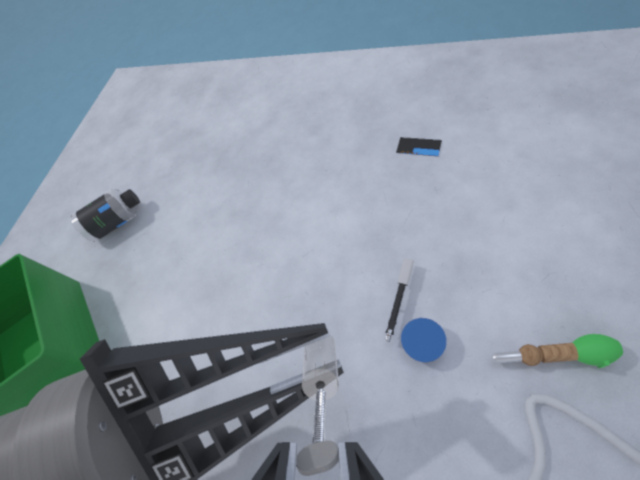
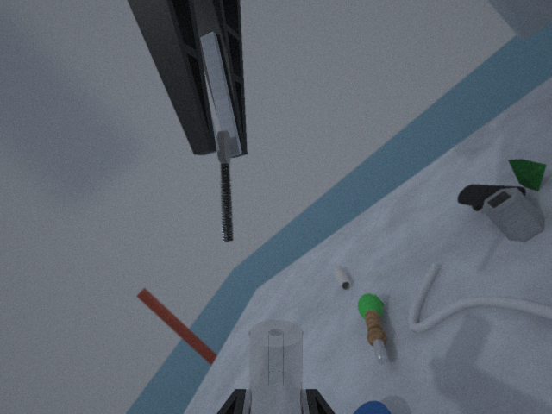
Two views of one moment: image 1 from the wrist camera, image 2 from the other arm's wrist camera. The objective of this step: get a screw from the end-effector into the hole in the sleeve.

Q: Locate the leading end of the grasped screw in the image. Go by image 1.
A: (321, 393)
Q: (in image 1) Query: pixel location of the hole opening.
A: (320, 385)
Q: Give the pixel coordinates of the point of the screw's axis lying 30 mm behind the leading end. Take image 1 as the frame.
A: (317, 453)
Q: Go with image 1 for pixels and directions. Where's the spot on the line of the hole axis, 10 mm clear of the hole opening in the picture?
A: (320, 398)
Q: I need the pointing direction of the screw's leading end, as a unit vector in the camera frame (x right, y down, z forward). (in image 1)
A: [0.04, -0.24, 0.97]
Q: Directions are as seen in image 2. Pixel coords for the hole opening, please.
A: (276, 332)
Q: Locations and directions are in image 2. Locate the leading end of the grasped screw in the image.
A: (228, 241)
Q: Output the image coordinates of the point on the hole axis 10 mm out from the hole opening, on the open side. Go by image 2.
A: (276, 303)
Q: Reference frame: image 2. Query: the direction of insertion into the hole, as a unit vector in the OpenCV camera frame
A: [0.00, 0.99, 0.11]
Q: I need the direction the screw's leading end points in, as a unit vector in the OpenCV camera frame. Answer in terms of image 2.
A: [0.02, 0.99, 0.16]
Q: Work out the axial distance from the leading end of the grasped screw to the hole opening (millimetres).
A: 30 mm
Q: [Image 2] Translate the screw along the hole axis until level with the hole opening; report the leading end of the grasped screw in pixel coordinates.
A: (229, 323)
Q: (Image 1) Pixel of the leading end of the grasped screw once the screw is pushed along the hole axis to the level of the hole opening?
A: (320, 353)
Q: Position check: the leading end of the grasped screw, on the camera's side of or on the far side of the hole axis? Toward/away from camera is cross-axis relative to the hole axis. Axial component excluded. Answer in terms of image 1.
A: Camera's side
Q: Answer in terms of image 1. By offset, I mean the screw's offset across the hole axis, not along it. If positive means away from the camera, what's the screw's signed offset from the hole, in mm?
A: -17 mm
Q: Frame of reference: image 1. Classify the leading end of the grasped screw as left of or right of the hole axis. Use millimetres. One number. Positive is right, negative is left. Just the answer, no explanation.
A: 0
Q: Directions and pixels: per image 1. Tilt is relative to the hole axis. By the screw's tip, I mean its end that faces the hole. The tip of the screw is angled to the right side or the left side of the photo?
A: It is angled to the right side.
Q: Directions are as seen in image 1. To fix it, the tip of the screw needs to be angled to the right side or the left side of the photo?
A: It needs to be angled to the left side.
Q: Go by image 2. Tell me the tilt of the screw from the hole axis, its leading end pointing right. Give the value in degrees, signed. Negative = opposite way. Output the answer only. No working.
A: 1.1
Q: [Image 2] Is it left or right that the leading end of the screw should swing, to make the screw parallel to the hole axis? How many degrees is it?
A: Left, 1.1°
